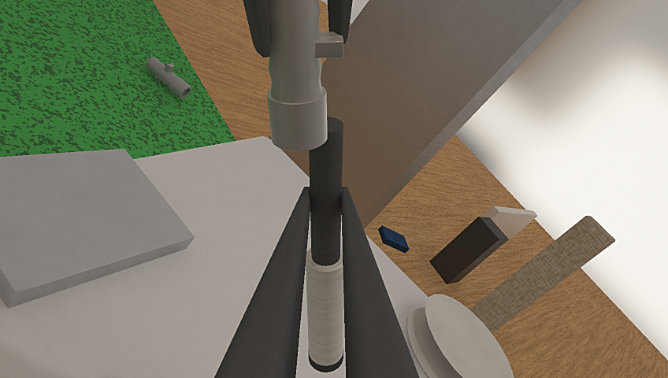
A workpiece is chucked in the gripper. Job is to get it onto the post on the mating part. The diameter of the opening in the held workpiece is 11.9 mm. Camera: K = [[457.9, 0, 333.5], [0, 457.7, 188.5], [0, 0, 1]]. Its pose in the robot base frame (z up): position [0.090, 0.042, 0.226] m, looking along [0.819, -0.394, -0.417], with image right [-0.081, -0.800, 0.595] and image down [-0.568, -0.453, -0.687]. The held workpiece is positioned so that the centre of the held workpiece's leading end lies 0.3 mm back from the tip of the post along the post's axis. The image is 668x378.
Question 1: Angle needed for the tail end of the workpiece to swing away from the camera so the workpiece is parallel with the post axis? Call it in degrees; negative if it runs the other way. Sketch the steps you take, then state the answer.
If it were straight, the workpiece would be seen about 62° from end-on
It's seen about 62° from end-on
Its tail end leans 62 - 62 = 0°
So: 0
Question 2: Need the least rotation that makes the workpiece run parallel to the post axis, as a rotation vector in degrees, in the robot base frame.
[1, 0, 0]
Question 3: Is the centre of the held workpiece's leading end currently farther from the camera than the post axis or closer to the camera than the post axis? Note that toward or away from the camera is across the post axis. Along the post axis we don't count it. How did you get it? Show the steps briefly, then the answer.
Leading end at (299, 138), post at (325, 124)
Gap along the axis ≈ 0.3 mm
Pushed straight on, it lands at (299, 139)
Its miss has a component of 14.4 px closer to the camera
Scale that way ≈ 1.51 px/mm
Offset = 14.4 / 1.51 = 9.5 mm
So: Closer
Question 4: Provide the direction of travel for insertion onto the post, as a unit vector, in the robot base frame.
[0.00, -0.59, -0.81]
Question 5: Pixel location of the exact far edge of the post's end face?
(325, 116)
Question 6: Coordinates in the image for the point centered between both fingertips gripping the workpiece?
(301, 47)
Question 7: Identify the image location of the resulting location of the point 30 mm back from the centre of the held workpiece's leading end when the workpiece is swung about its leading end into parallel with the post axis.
(295, 36)
